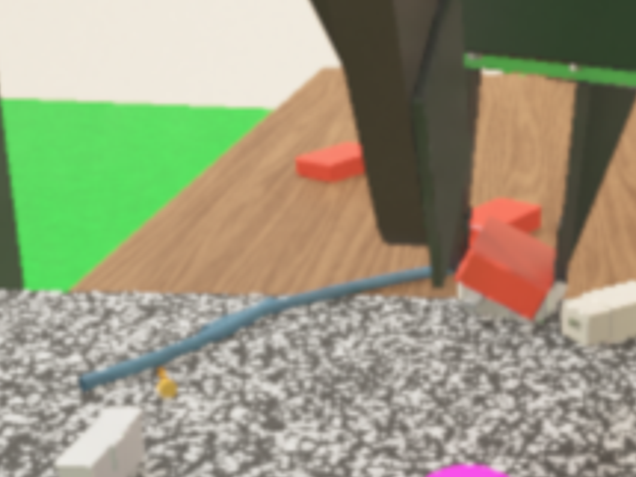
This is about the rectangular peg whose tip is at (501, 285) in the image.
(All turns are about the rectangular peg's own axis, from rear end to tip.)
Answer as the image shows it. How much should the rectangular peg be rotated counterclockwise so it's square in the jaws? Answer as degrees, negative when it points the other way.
22
